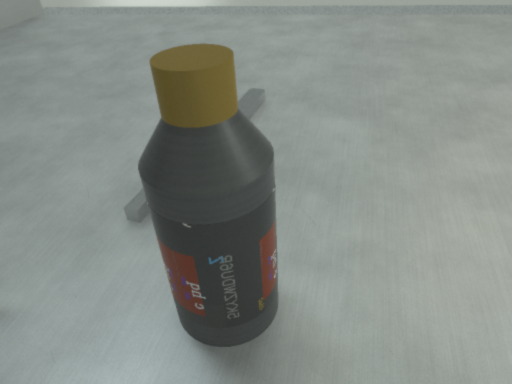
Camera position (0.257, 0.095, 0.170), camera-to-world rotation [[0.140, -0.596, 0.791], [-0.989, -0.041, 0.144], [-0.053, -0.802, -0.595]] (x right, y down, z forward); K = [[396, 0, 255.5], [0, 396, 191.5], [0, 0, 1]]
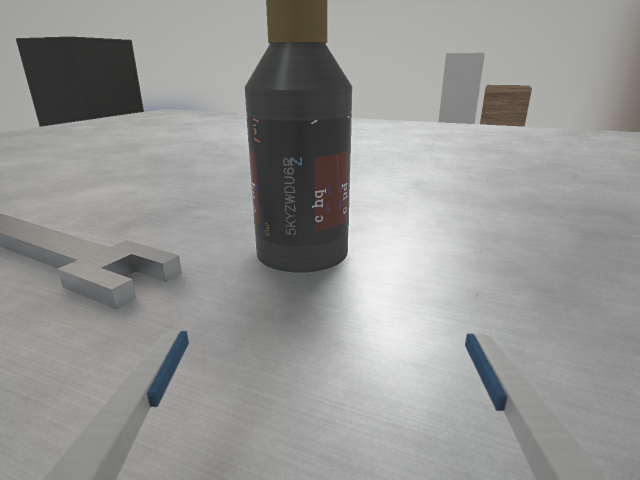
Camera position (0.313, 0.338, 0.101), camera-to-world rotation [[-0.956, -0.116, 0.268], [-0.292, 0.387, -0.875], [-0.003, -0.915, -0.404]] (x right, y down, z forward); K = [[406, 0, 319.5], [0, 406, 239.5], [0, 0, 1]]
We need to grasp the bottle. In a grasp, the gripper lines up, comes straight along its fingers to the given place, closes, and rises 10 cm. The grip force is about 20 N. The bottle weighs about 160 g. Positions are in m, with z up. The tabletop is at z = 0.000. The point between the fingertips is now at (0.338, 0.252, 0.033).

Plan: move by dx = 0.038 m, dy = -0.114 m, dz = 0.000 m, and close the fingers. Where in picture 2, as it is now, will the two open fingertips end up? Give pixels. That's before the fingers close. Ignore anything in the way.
(247, 198) and (386, 198)

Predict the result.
It's held firmly, and lifts cleanly.

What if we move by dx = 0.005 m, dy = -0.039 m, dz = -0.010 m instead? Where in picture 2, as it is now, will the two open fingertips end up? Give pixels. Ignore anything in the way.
(241, 293) and (446, 295)

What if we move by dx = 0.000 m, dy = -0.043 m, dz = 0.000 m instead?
(256, 266) and (462, 267)
